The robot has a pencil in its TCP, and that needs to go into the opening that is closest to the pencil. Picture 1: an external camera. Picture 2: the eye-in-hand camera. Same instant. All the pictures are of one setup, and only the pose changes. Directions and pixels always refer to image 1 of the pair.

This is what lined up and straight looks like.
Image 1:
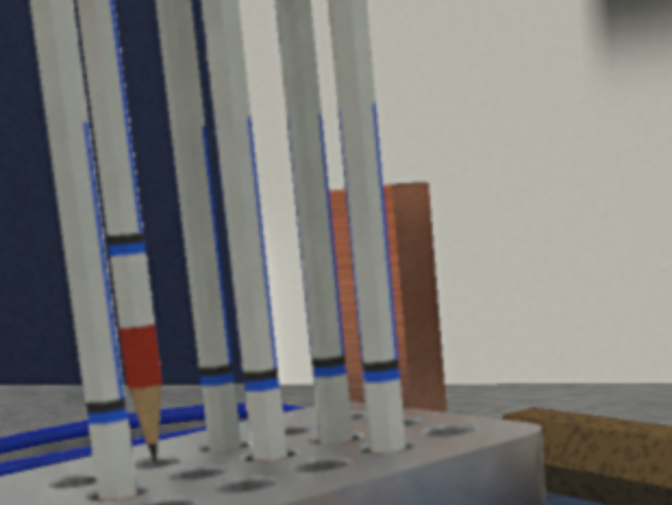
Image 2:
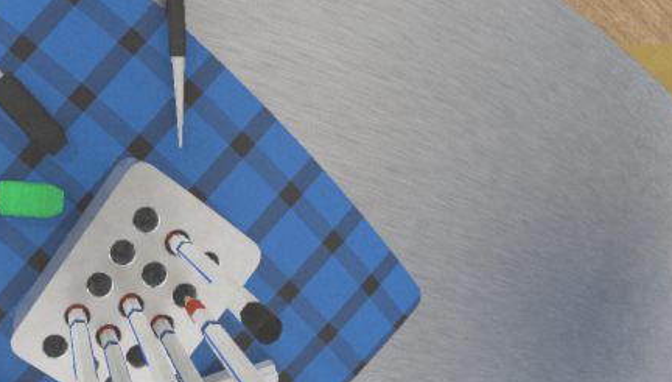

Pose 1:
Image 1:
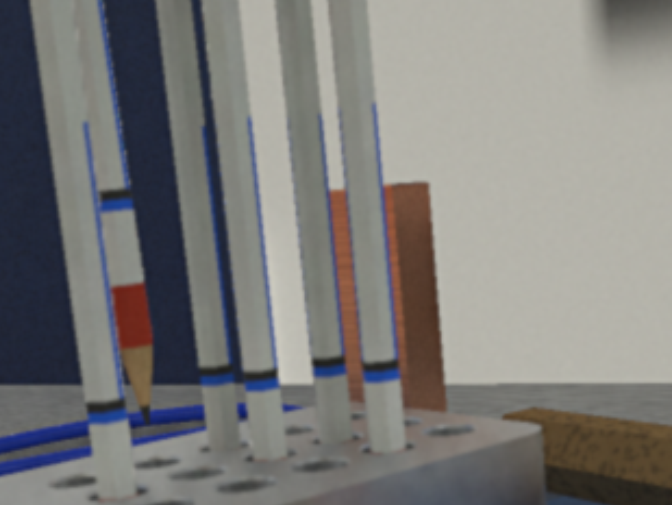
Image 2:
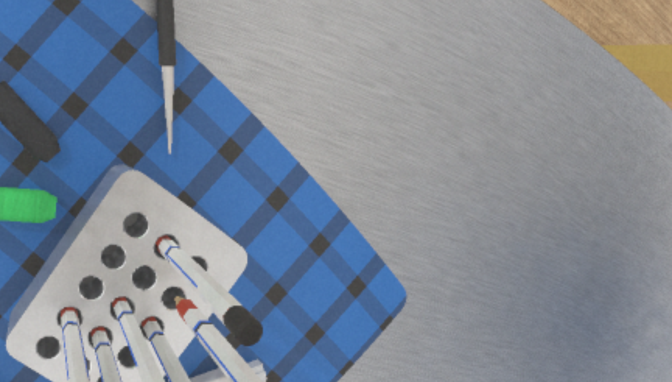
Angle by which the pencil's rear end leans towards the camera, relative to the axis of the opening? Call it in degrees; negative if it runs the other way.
-1

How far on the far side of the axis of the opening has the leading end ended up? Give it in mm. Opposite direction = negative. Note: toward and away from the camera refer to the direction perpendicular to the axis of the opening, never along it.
-4

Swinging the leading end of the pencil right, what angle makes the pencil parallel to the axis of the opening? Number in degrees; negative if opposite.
-1

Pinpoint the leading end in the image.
(147, 424)

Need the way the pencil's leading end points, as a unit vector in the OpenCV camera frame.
[0.12, 0.98, 0.17]
